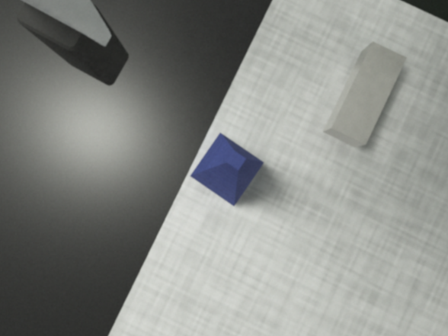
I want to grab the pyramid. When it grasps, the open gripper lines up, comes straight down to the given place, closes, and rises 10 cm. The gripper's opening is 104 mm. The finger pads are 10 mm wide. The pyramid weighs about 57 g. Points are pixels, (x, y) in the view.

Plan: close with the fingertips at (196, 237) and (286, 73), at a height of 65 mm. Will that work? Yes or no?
Yes
